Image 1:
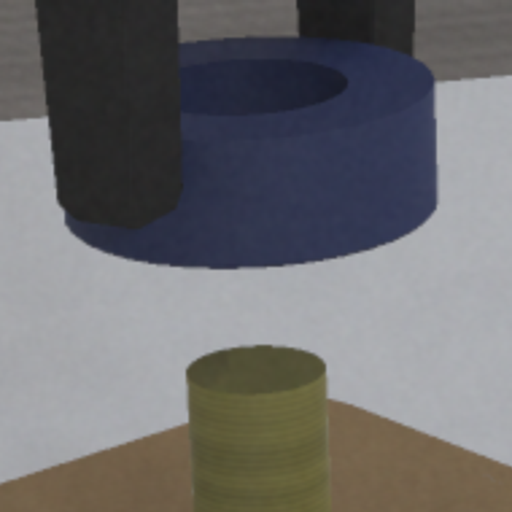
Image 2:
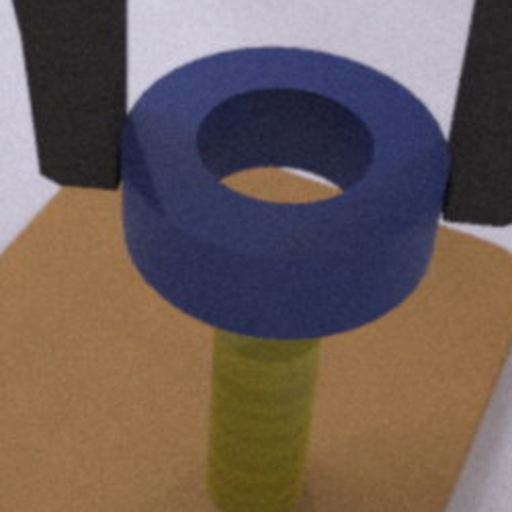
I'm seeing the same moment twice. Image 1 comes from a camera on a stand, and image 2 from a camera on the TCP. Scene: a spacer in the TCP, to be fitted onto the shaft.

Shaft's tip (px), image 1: (256, 369)
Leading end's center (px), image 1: (251, 211)
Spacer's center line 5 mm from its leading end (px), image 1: (247, 142)
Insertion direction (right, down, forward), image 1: [0.04, 0.91, 0.41]
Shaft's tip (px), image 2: (269, 319)
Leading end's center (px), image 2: (278, 223)
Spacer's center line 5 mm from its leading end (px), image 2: (282, 179)
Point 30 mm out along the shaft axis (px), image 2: (294, 48)
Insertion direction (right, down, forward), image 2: [-0.05, 0.78, 0.62]
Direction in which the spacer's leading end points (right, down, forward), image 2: [-0.05, 0.77, 0.63]
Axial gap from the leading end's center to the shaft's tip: 11.8 mm
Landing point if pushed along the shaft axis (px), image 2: (269, 318)
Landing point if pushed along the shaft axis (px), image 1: (257, 369)
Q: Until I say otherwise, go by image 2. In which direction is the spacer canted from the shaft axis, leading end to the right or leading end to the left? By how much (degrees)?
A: 0 degrees
